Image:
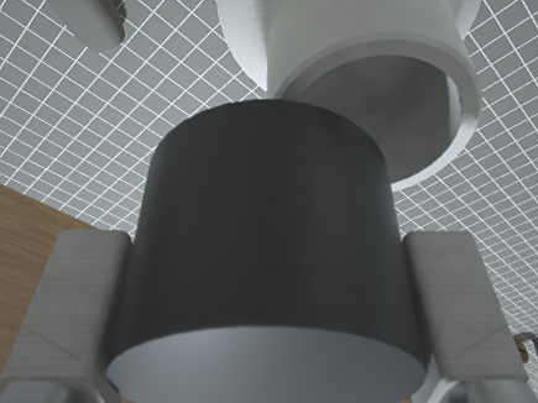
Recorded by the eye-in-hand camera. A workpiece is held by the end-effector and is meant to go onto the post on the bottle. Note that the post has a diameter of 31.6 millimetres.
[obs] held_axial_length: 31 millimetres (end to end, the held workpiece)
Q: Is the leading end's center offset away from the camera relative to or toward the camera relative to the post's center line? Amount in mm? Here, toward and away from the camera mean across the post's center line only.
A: away, 6.9 mm

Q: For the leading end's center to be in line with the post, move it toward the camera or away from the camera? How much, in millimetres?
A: toward, 6.9 mm

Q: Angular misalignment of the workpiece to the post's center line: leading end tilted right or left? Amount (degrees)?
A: right, 1 degree

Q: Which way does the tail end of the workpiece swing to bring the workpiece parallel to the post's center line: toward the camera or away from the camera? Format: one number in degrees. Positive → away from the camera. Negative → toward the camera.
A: -1
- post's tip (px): (372, 131)
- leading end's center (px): (268, 190)
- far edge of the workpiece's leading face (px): (282, 252)
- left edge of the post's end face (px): (271, 141)
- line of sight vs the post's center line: 44 degrees
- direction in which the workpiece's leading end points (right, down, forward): [0.00, -0.82, 0.58]
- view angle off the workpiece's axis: 51 degrees
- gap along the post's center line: 3.8 mm
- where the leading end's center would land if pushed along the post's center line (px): (268, 173)
